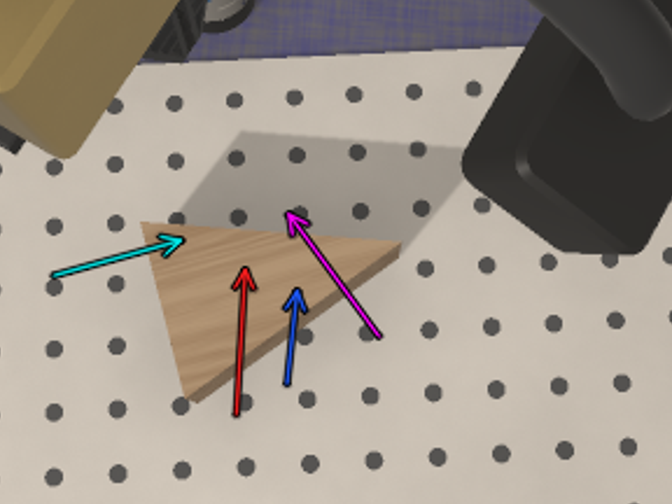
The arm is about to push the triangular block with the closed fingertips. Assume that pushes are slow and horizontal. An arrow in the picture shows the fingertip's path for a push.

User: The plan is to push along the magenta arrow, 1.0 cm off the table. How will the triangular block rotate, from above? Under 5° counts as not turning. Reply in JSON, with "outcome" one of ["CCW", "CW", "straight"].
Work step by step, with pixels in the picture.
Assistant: The push goes from [378, 336] to [289, 214].
In the picture, it goes mostly up.
The center of mass is at [247, 293].
The push's line passes right of the center of mass.
Pushing up, right of the center of mass, turns it counterclockwise.
Answer: {"outcome": "CCW"}
